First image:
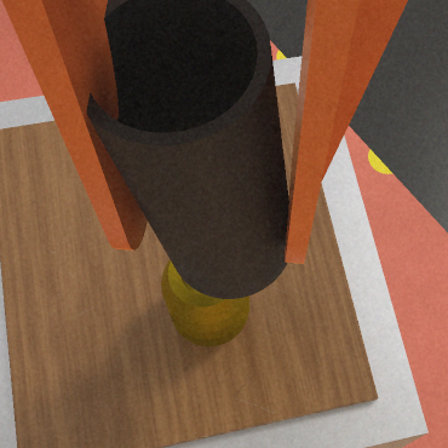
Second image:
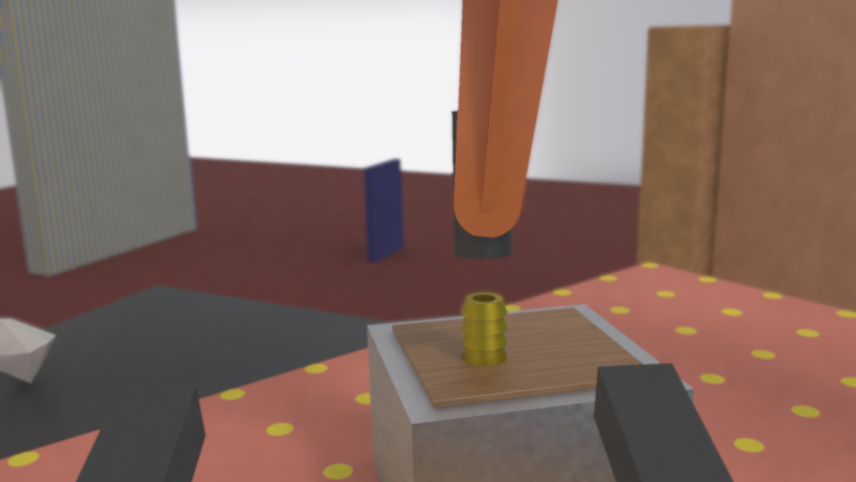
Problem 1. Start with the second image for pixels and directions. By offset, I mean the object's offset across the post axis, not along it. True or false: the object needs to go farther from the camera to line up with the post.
True

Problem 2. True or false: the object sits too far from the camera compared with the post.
False

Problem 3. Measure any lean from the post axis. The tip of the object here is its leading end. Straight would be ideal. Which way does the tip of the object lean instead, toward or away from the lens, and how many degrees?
Toward the lens, 6°

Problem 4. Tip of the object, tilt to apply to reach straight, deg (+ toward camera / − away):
-6°

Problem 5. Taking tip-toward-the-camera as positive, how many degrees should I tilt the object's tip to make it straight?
-6 degrees
